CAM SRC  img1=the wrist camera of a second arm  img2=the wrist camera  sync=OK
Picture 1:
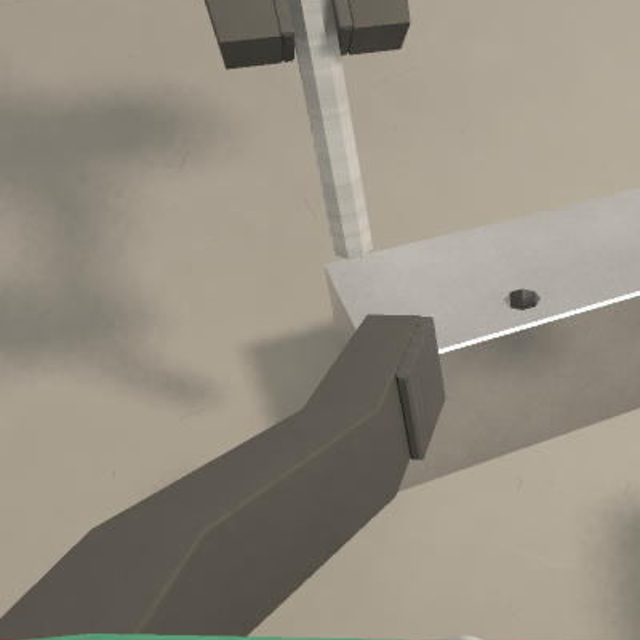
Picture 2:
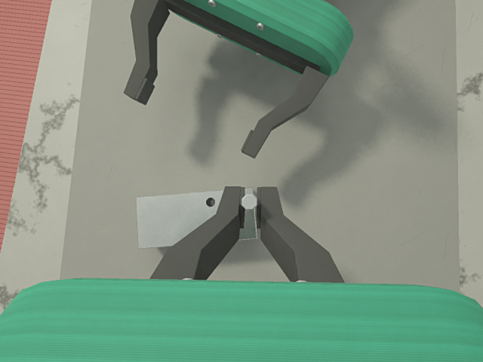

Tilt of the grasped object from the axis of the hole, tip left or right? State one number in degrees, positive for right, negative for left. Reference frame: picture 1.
1
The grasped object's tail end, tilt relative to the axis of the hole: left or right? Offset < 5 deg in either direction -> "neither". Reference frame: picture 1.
neither
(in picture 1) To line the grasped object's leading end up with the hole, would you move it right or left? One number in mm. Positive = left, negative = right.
-30.6
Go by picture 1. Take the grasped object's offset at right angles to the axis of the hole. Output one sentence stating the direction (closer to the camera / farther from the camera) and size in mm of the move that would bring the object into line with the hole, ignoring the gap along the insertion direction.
Move it 7.9 mm farther from the camera.
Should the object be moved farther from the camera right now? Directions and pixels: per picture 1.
Yes
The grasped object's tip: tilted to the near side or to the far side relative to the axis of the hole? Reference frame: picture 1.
near side
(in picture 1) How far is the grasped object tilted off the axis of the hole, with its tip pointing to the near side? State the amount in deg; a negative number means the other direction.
3
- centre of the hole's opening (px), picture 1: (522, 299)
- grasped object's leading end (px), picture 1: (353, 250)
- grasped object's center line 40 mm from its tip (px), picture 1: (314, 35)
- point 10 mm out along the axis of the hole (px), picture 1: (520, 259)
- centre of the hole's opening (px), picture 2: (210, 202)
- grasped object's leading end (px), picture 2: (251, 198)
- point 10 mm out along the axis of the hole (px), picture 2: (208, 201)
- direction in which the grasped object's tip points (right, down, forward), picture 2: [0.02, 0.05, 1.00]
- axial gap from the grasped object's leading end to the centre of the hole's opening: 21.0 mm
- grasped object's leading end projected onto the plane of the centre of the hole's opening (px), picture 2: (252, 199)
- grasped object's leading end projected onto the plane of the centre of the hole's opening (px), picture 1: (368, 340)
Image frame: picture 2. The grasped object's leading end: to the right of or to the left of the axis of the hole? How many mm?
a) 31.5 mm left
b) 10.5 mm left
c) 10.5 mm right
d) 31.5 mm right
d
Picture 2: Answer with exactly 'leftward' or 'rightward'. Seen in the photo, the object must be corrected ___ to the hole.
leftward
